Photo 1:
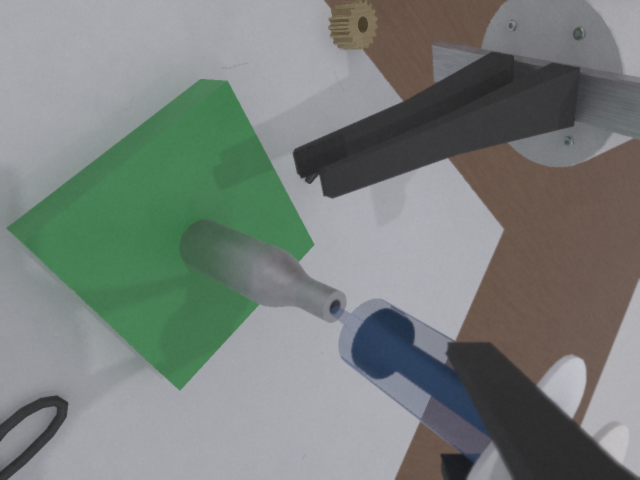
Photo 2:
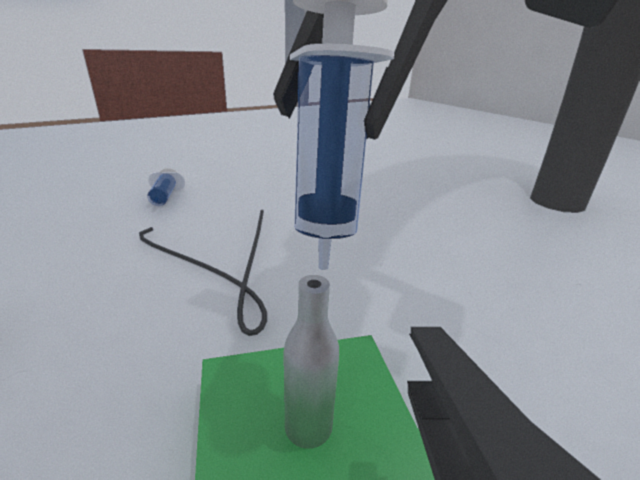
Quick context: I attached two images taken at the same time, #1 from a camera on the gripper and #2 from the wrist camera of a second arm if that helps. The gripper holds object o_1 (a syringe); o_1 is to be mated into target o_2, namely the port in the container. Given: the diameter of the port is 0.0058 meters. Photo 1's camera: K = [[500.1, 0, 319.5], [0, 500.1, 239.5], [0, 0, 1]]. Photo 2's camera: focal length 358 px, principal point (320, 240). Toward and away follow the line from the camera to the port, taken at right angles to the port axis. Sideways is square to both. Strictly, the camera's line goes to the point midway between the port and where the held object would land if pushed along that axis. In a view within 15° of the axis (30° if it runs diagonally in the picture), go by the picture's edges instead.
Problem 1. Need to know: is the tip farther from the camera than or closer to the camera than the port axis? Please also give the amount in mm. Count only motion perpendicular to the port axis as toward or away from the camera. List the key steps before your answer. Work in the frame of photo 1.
Photo 1: tip at (335, 311), port at (335, 307)
Photo 2: tip at (323, 267), port at (314, 283)
Let g be the gap along the axis, d the offset away from photo 1's camera, and s the offset downward in photo 1
s ≈ 1.3 mm
In photo 1 it looks 0.7 mm out along the axis: 0.79 g + 0.61 d = 0.7
In photo 2 it looks 6.4 mm out along the axis: 0.8 g - 0.36 d + 0.47 s = 6.4
Solving: g = 4.9 mm, d = -5.2 mm
So: closer, 5.2 mm

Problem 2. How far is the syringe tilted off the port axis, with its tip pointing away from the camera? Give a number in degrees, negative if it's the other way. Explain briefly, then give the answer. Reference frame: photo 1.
Tip at (335, 311)
50 mm back along its center line: (447, 386)
If it were straight, that would be at (462, 372)
The difference has a component of 7.0 px closer to the camera
At about 1.48 px/mm, that's 7.0 / 1.48 = 4.7 mm
Its tail end leans asin(4.7 / 50) = 5° that way, so its tip points farther from the camera
So: 5
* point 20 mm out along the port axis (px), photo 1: (377, 327)
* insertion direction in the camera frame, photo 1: [-0.70, -0.25, 0.67]
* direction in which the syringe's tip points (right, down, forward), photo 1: [-0.59, -0.31, 0.75]
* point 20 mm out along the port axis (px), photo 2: (315, 239)
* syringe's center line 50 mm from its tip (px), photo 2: (331, 136)
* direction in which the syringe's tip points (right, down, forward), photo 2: [-0.05, 0.93, 0.37]
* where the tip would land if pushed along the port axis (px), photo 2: (322, 277)
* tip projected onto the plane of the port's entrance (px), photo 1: (325, 306)

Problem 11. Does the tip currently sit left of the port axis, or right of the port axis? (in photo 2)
right

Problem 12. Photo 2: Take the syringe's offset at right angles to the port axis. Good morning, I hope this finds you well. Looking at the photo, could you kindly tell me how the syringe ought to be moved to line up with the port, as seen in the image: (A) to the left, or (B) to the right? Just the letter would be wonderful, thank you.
A
